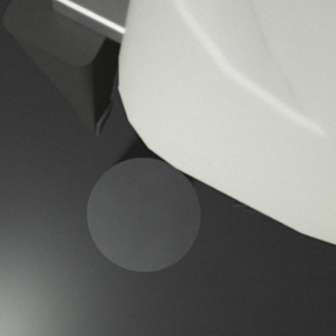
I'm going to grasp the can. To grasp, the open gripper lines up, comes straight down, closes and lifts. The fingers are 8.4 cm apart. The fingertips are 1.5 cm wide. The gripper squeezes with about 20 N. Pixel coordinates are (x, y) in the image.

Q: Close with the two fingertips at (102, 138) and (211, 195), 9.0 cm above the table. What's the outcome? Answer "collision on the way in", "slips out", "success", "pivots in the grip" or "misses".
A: slips out
